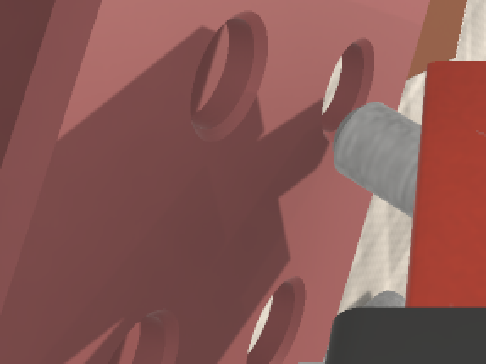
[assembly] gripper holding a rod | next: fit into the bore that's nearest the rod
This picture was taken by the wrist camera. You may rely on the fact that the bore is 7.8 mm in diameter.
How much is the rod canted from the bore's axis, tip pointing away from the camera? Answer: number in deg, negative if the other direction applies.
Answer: 10
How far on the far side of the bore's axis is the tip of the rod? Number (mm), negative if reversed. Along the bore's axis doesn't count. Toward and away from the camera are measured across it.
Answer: -0.9
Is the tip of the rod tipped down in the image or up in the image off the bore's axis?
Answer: up
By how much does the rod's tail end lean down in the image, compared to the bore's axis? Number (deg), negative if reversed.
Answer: 11
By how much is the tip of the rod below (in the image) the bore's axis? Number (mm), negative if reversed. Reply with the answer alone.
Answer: 3.2
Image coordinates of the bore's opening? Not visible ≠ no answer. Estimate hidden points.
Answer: [349, 90]
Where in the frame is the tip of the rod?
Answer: [351, 131]
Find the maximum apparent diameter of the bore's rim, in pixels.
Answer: 93 px
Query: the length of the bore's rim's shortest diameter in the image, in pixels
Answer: 35 px
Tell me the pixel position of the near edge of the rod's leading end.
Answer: [338, 127]
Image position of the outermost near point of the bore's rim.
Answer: [332, 83]
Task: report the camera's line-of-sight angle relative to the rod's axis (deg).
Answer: 60°
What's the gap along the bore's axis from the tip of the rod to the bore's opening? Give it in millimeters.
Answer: 1.7 mm
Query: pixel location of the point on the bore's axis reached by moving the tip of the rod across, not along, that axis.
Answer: [367, 95]
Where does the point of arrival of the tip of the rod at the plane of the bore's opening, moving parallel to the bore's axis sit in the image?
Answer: [332, 125]
